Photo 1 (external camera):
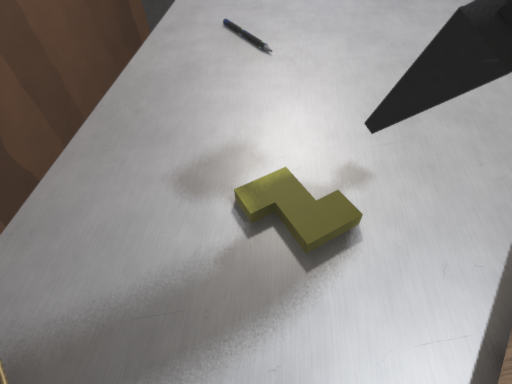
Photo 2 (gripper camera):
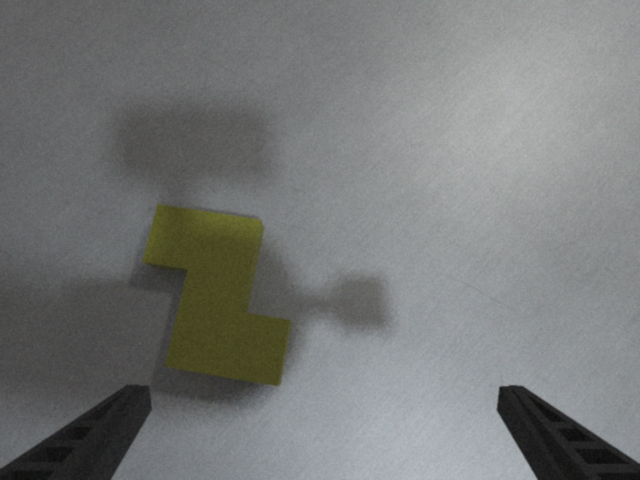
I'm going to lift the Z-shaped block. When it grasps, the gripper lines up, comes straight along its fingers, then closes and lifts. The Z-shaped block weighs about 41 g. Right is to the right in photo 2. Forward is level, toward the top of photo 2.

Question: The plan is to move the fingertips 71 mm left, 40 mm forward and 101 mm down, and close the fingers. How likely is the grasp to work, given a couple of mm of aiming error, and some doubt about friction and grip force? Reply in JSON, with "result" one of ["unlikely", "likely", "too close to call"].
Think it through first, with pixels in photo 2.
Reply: Open fingertips: (91, 289) and (261, 289)
Their height above the table: 5 mm
Way in: clear.
The fingers overlap it by 11 mm from their tips.
Width at the pads: 29 mm
Once gripped, the pads press on it head-on.
Weight: about 41 g
Center of mass: (217, 292)
The pads can hold that.
Answer: {"result": "likely"}

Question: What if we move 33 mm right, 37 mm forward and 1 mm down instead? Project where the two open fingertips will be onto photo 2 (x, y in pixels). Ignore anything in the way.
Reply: (293, 246) and (609, 246)
